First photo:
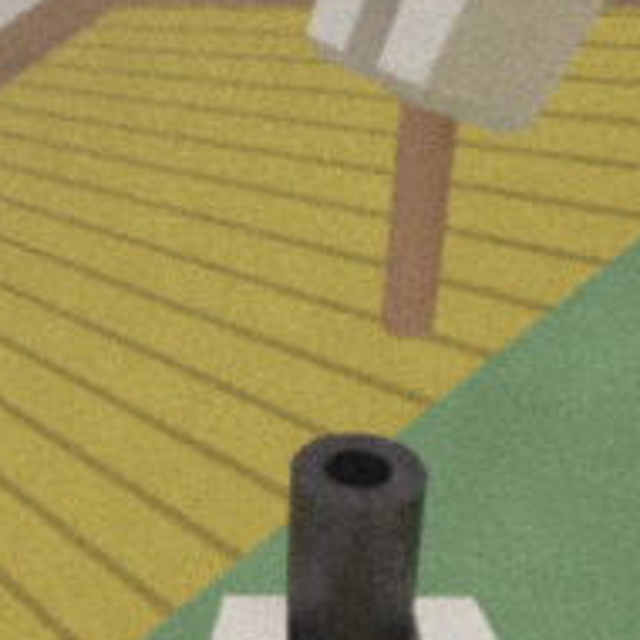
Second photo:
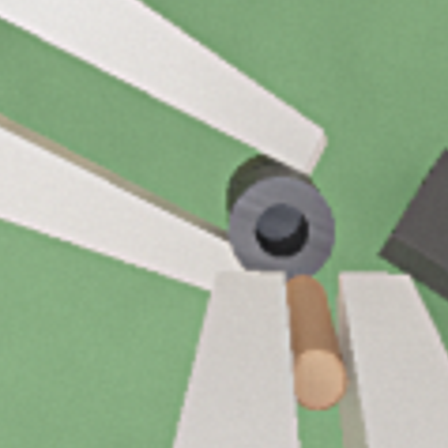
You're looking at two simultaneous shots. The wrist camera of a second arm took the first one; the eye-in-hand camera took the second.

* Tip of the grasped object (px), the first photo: (406, 327)
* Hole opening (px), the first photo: (358, 469)
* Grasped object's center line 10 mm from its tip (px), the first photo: (418, 215)
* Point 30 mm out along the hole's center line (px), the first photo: (381, 122)
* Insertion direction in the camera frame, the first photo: [-0.01, 0.88, 0.47]
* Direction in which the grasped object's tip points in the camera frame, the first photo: [-0.02, 0.87, 0.50]
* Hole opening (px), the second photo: (281, 231)
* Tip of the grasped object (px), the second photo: (303, 297)
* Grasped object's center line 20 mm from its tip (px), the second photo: (311, 343)
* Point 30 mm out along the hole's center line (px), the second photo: (299, 282)
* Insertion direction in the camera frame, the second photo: [0.03, 0.02, 1.00]
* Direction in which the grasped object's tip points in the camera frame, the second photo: [0.07, 0.03, 1.00]
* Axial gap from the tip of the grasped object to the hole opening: 11.6 mm
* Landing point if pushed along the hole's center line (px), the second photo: (296, 276)
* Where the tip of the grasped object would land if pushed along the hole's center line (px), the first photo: (396, 446)
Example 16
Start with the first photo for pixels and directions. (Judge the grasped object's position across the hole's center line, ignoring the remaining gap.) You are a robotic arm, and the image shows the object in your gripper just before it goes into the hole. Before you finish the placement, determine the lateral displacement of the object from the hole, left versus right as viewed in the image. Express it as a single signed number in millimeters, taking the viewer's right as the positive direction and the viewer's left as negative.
+3.1 mm
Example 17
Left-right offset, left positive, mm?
-3.1 mm
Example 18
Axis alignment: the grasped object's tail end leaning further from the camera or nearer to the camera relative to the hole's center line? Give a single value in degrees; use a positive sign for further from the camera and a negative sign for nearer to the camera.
-2
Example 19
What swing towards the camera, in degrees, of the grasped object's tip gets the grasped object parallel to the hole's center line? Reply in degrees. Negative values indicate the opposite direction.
2
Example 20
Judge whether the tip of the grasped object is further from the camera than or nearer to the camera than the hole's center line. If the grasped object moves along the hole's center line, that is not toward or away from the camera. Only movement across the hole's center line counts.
Further
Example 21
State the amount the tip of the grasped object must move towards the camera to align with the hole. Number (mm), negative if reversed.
4.0
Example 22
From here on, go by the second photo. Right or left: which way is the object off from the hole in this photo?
It's off to the right.
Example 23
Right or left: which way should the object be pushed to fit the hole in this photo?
It should be pushed to the left.
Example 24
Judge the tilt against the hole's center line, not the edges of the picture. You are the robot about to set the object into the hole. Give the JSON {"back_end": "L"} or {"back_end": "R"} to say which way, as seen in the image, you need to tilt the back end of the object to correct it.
{"back_end": "R"}
